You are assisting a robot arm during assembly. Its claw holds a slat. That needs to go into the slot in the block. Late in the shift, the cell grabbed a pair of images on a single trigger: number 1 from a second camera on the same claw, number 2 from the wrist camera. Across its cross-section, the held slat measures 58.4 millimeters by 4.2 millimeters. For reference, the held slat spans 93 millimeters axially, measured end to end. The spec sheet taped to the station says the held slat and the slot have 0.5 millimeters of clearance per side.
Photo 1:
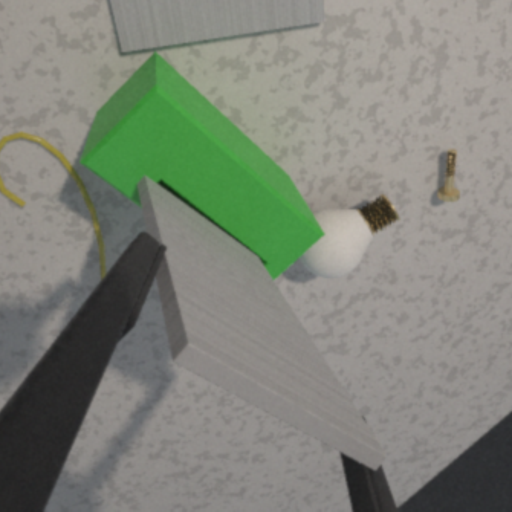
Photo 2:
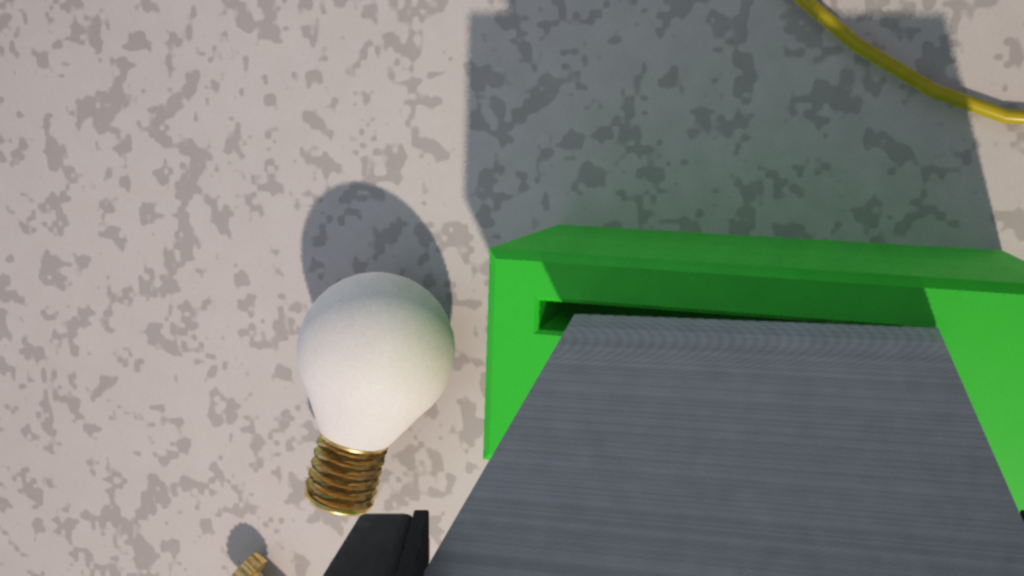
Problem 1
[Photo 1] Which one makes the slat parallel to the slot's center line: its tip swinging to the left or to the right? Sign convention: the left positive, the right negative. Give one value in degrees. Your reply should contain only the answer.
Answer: -7
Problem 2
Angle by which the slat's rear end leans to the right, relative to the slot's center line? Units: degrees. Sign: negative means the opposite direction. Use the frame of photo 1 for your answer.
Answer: 7
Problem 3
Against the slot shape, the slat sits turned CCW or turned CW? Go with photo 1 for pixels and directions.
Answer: CCW
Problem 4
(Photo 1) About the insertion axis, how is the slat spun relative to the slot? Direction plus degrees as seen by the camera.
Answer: CCW 2°
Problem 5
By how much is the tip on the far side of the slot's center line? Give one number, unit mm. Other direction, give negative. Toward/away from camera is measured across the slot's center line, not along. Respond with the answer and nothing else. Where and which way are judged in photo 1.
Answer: -5
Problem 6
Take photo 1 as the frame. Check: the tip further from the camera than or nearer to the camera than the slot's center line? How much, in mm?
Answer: nearer, 5 mm
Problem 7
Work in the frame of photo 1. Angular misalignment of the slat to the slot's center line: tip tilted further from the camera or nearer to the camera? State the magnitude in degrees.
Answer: further, 7°
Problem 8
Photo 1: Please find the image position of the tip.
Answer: (201, 222)
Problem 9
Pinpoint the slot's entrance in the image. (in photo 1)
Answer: (213, 229)
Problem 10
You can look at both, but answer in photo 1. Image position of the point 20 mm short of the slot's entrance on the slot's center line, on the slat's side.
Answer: (220, 260)
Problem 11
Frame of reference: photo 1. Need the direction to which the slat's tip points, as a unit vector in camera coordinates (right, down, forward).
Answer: [-0.30, -0.24, 0.92]
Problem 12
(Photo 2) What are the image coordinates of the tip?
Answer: (748, 332)
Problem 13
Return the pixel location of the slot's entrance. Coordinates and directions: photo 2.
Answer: (709, 329)
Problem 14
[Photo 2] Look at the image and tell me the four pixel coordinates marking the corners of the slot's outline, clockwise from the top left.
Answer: (538, 300), (898, 329), (895, 361), (537, 330)
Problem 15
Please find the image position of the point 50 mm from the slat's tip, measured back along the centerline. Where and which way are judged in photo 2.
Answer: (736, 472)
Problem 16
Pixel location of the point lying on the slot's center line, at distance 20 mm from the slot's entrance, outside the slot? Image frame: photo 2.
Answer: (699, 352)
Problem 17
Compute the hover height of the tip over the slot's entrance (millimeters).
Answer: 1 mm
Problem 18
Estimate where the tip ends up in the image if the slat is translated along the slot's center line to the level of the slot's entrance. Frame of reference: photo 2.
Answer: (748, 331)
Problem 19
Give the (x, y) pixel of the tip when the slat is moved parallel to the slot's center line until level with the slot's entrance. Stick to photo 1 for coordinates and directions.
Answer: (200, 221)
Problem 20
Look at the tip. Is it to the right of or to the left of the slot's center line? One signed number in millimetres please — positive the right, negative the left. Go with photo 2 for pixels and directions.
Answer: 6
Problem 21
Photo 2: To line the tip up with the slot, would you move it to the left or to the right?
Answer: left
